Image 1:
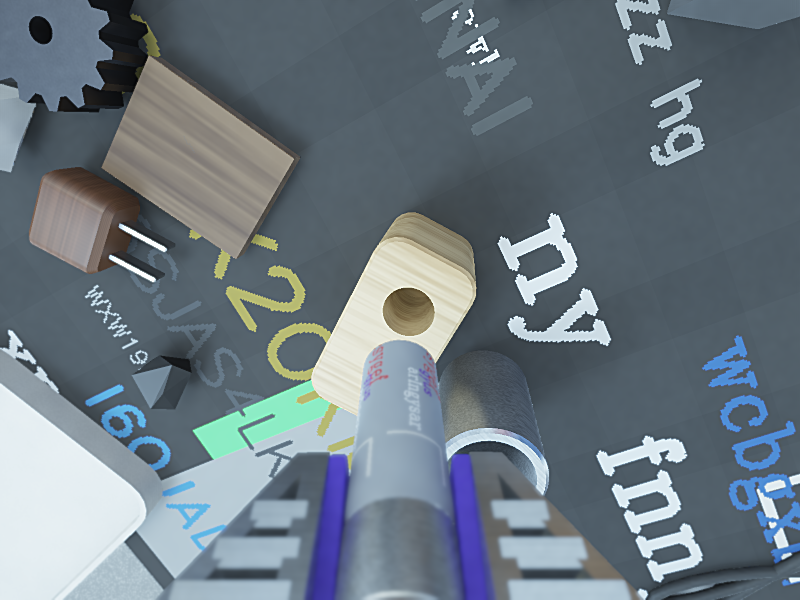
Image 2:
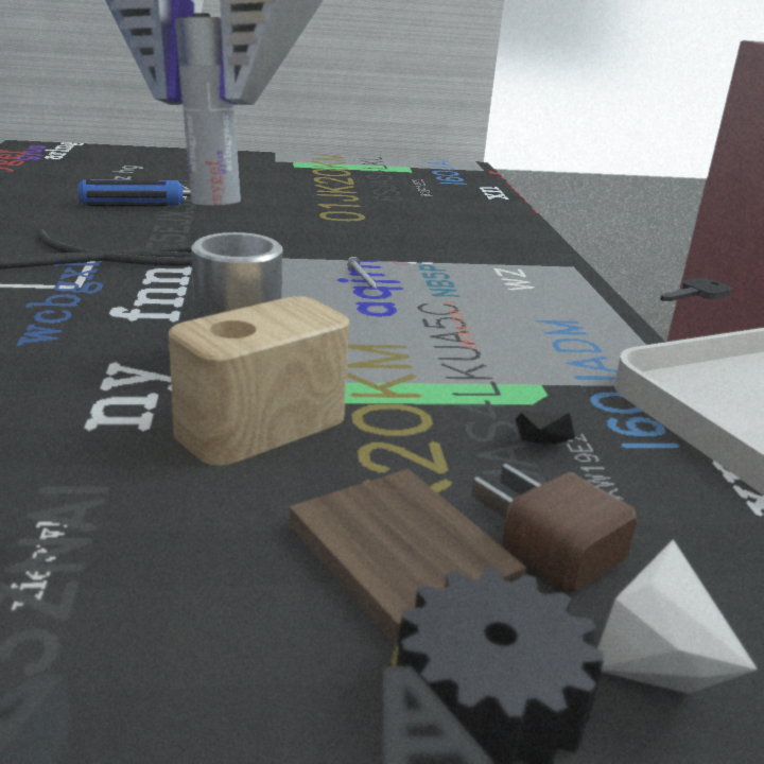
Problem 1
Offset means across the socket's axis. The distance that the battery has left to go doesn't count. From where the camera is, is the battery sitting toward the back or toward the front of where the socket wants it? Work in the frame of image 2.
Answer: front
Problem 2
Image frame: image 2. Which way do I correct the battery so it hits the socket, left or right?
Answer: right
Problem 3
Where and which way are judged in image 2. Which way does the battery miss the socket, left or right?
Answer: left
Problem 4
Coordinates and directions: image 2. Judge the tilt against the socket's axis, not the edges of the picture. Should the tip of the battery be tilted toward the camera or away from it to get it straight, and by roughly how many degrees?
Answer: Away from the camera, 8°
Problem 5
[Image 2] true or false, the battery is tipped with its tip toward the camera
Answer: true
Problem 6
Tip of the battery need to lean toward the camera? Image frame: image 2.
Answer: No
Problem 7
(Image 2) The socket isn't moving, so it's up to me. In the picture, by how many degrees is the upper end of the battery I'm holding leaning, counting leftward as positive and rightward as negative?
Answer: 3°
